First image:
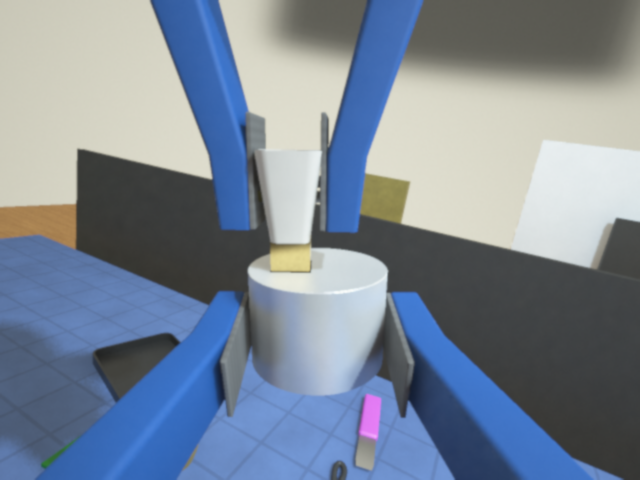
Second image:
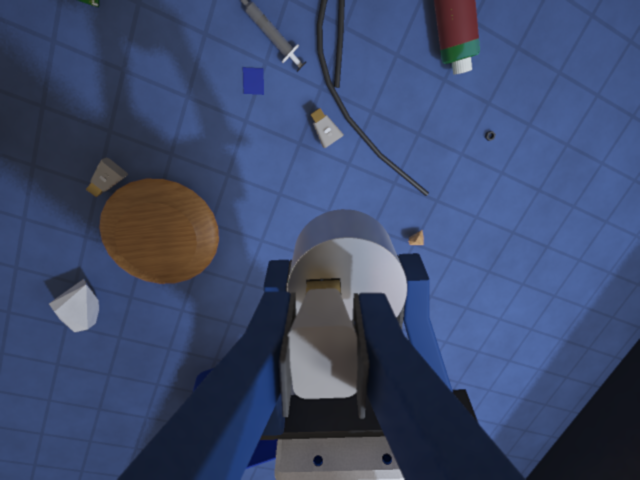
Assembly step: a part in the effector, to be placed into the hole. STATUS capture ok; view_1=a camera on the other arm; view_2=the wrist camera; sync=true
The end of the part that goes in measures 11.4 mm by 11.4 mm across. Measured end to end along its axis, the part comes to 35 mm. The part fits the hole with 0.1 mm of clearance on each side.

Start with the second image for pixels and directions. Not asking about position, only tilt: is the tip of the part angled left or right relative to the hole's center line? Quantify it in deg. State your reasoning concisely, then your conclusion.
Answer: Tip at (324, 294)
30 mm back along its center line: (323, 351)
If it were straight, that would be at (323, 351)
The difference has a component of 0.3 px right
At about 3.59 px/mm, that's 0.3 / 3.59 = 0.1 mm
Its back end leans asin(0.1 / 30) = 0° that way
=> 0 deg
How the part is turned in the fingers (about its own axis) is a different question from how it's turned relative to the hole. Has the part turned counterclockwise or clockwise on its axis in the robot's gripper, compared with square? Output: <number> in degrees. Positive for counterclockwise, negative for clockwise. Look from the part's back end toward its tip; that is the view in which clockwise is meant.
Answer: 4
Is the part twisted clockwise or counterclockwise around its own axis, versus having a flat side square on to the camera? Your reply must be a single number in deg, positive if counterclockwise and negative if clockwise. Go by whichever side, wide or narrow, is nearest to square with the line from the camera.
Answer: 4
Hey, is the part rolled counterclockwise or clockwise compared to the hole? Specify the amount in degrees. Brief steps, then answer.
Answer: Across its tip, its midline runs from (308, 294) to (339, 293)
Matched to the hole, that would run from (308, 294) to (339, 293)
So it's rolled about 0°
=> 0 deg
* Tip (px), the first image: (291, 265)
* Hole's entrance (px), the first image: (291, 266)
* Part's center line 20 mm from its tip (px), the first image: (291, 201)
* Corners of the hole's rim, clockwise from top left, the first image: (275, 260), (311, 260), (310, 272), (270, 272)
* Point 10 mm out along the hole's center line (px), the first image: (291, 234)
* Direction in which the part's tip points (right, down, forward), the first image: [-0.01, 0.97, 0.25]
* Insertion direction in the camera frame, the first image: [-0.01, 0.97, 0.25]
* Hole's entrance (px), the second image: (324, 293)
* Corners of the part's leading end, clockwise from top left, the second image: (307, 281), (338, 279), (340, 306), (310, 307)
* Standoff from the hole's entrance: 0.2 mm
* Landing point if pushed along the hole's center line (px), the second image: (324, 293)
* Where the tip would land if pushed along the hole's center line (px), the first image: (291, 266)
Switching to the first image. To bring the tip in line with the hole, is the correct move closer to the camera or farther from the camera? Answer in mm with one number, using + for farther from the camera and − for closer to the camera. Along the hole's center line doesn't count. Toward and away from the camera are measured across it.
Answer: 0.1
